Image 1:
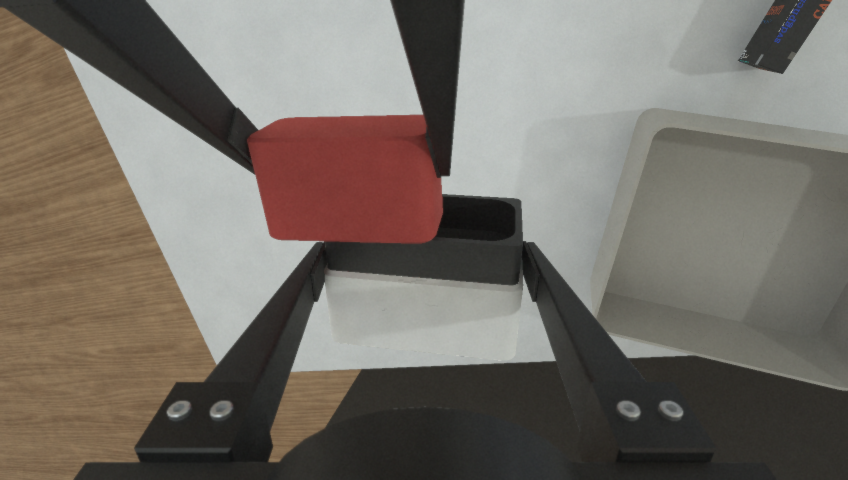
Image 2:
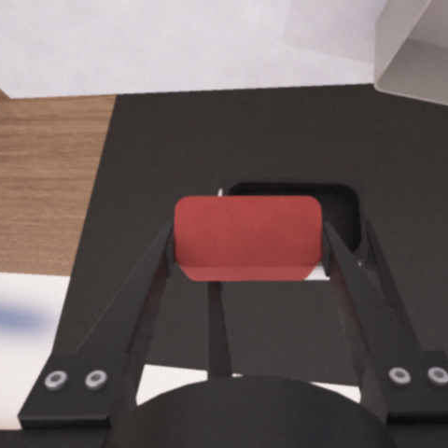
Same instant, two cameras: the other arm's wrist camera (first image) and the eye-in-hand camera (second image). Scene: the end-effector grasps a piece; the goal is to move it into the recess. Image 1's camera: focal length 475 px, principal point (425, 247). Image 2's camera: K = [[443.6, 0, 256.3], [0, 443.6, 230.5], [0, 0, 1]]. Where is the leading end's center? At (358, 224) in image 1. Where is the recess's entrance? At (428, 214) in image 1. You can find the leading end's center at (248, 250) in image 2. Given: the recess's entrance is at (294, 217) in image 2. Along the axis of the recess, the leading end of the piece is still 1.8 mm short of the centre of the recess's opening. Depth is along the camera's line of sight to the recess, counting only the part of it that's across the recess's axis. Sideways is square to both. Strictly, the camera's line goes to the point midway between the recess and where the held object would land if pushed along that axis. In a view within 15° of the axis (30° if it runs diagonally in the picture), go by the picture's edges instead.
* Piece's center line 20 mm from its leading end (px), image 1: (350, 163)
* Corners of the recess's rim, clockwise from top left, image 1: (358, 191), (515, 200), (515, 242), (329, 229)
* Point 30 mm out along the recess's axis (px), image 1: (428, 125)
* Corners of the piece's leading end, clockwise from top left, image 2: (189, 222), (307, 222), (309, 278), (187, 279)
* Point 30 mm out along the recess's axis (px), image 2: (306, 194)
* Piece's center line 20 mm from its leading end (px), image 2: (248, 238)
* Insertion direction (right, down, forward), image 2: [-0.07, 0.26, 0.96]
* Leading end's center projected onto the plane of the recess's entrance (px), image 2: (248, 250)
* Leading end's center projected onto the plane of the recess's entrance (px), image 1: (359, 229)
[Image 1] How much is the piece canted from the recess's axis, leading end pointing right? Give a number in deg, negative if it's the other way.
3.1
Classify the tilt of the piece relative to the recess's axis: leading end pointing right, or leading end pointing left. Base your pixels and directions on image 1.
Right
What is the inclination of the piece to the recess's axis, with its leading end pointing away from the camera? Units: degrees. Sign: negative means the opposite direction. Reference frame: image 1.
-0.8
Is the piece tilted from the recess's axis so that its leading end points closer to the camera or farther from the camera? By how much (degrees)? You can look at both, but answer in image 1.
0.8 deg closer
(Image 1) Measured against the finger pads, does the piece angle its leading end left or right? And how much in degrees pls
0.0 deg
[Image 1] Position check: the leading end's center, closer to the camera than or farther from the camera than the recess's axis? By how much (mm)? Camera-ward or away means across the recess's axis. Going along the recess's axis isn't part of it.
9.7 mm closer
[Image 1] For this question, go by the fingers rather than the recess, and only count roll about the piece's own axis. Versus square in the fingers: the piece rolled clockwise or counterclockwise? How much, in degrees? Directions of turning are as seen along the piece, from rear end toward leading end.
0.0 deg
